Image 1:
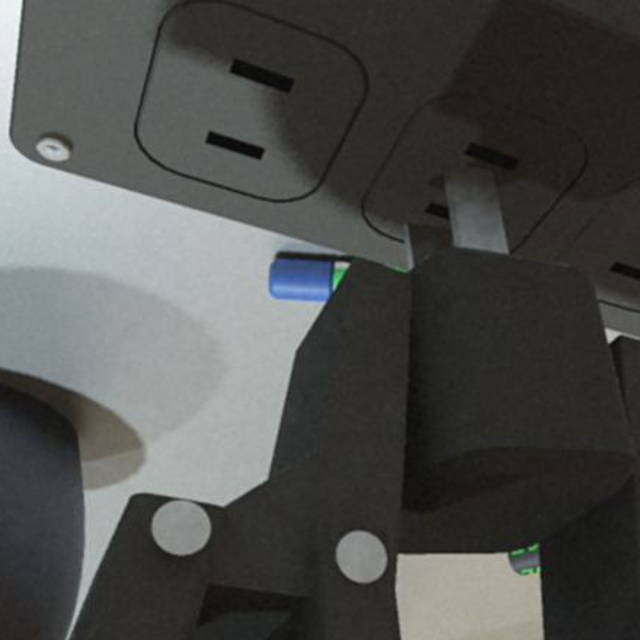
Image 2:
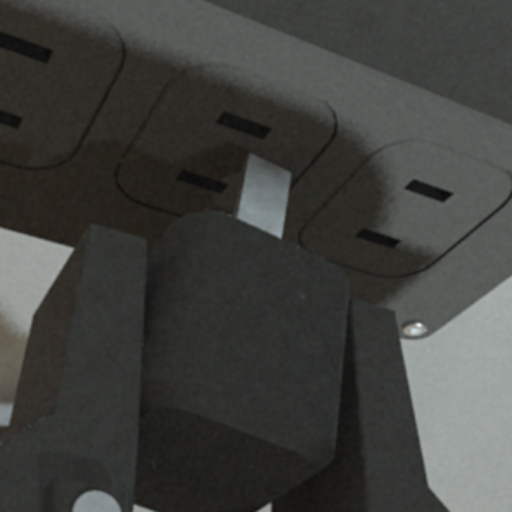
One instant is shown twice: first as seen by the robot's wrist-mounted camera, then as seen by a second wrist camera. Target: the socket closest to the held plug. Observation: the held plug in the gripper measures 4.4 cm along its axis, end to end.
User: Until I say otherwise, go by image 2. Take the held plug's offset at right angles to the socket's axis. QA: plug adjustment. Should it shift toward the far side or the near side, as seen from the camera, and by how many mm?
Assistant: Near side, 3 mm
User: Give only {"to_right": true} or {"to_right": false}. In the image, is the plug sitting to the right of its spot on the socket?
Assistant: {"to_right": true}
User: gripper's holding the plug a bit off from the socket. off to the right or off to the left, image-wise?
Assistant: to the right
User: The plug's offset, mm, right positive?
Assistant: 3 mm
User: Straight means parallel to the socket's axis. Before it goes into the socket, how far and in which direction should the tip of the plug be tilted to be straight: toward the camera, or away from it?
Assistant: 5° toward the camera
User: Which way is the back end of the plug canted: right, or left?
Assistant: It's canted left.
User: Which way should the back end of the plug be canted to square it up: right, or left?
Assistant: It should be canted right.
